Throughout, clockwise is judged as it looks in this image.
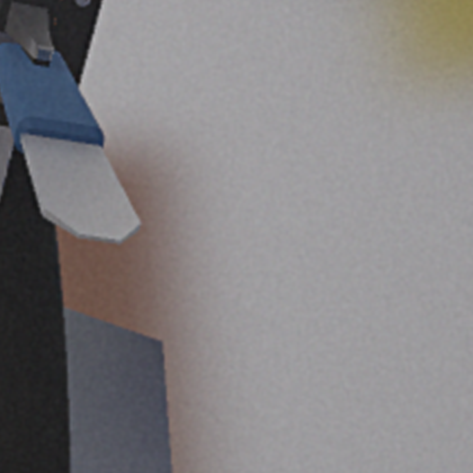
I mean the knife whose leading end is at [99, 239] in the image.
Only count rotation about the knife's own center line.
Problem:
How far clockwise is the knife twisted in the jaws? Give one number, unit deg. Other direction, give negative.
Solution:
-3
